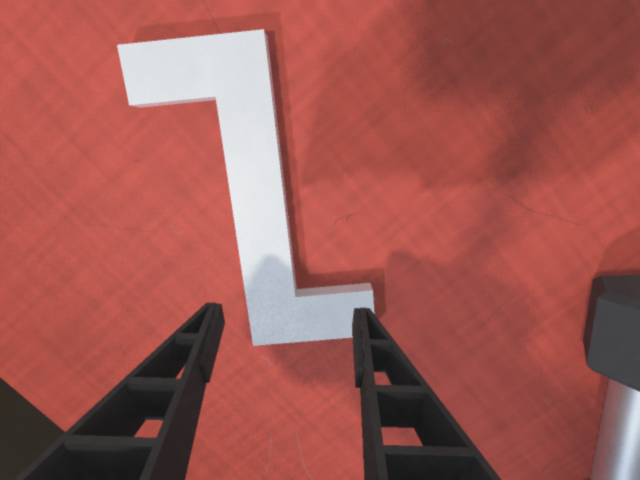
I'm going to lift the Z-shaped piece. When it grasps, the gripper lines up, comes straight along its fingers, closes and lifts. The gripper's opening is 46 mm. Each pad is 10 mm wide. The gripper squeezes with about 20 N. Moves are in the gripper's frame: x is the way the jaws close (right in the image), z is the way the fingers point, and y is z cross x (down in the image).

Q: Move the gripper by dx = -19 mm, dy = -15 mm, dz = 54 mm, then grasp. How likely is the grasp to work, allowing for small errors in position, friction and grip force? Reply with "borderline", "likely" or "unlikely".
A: borderline

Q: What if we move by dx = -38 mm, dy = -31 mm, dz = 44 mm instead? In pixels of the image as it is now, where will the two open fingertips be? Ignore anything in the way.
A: (141, 170) and (257, 174)

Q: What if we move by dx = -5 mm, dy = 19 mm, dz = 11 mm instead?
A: (223, 322) and (335, 326)

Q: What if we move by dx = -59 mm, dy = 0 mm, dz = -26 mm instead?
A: (10, 373) and (161, 377)

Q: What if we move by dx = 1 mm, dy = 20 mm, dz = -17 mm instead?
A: (224, 386) and (353, 390)

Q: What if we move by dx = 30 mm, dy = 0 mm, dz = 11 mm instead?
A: (309, 293) and (430, 297)

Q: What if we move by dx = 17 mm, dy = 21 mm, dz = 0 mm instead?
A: (273, 350) and (390, 353)
